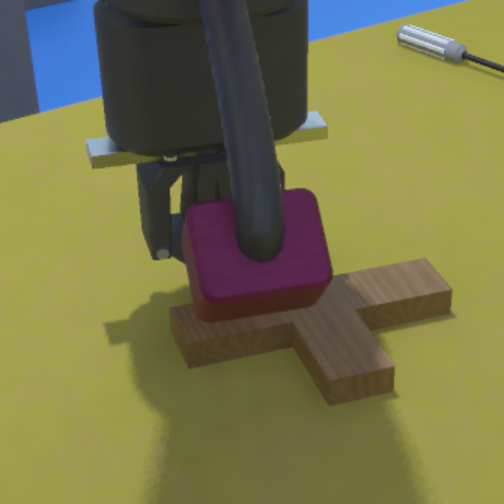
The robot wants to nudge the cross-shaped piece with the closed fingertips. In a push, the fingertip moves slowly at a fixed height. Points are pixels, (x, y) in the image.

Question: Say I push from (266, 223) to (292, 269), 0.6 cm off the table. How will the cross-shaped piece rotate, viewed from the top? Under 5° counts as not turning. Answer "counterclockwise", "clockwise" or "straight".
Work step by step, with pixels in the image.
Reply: In the image, it goes mostly down.
The center of mass is at (312, 310).
The push's line passes through the center of mass.
Pushing down, through the center of mass, slides it with almost no turn.
Answer: straight
